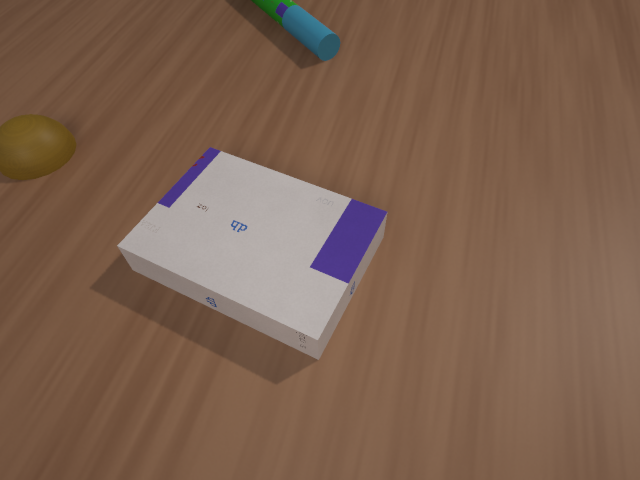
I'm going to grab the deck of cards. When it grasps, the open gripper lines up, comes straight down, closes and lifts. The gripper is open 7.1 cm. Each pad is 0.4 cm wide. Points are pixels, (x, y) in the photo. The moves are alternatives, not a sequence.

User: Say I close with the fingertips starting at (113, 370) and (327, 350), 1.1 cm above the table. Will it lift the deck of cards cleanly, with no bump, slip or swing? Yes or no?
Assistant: No

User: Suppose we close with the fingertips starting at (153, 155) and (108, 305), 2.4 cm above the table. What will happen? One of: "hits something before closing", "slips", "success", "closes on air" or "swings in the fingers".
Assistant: closes on air

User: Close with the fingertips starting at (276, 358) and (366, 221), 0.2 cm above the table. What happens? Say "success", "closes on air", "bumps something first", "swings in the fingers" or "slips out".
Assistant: success

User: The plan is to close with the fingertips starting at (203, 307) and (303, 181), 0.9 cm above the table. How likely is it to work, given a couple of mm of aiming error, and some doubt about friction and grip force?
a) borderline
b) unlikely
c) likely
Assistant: c

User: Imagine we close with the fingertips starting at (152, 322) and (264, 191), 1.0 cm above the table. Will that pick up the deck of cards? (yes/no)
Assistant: no

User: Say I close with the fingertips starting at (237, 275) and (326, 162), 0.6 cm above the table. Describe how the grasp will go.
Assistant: A finger hits the deck of cards on the way in.
